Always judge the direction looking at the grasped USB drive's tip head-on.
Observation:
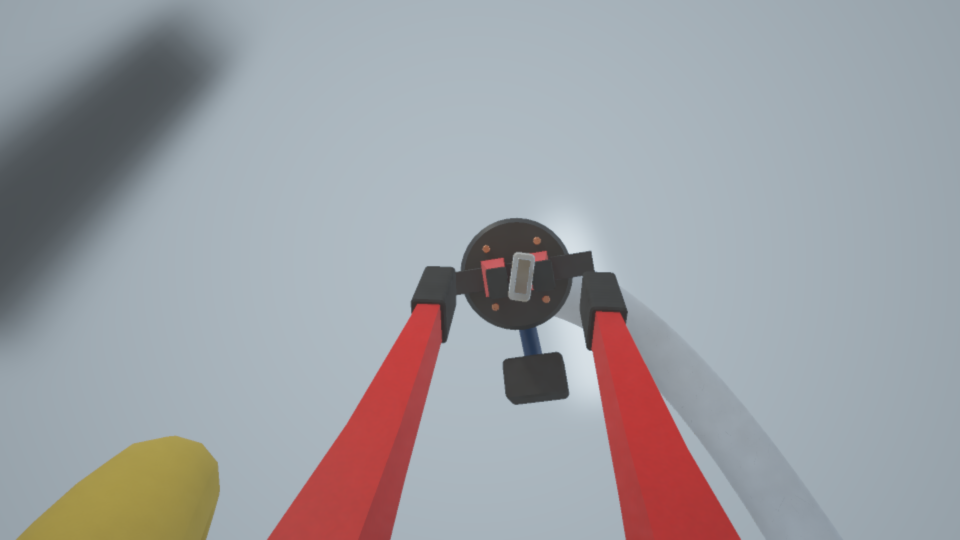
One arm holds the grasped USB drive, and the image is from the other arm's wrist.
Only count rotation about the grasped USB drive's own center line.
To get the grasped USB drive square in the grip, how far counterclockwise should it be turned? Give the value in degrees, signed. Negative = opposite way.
17
